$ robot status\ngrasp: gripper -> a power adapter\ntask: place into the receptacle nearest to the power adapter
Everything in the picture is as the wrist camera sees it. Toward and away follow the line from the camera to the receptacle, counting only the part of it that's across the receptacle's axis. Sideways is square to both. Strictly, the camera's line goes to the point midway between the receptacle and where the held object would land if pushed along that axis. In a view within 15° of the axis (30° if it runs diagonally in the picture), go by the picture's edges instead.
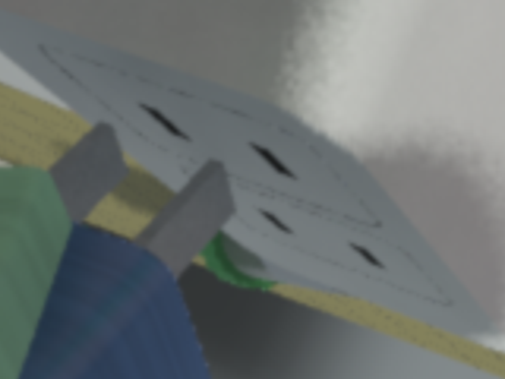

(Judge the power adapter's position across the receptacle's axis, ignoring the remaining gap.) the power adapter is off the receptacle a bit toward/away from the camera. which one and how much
away, 2 mm

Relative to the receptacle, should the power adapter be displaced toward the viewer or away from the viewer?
Toward the viewer

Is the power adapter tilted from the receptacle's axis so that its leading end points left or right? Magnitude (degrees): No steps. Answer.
right, 13°

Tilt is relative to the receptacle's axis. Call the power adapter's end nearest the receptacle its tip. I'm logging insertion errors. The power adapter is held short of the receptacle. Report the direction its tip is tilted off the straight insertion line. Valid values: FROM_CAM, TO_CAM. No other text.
FROM_CAM

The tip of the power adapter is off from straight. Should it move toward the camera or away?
toward

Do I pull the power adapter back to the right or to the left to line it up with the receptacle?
right

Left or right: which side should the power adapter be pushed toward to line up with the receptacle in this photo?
right

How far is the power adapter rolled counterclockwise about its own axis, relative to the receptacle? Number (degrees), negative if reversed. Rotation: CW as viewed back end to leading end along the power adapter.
0

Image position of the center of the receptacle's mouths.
(218, 141)

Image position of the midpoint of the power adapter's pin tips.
(170, 163)

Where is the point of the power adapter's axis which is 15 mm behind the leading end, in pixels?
(70, 266)

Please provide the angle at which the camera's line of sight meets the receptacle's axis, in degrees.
78°

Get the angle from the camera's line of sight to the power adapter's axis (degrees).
59°

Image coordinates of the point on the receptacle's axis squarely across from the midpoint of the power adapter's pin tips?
(201, 174)

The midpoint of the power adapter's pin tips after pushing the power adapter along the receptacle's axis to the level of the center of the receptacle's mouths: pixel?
(187, 131)

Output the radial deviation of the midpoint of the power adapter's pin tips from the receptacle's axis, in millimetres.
4 mm
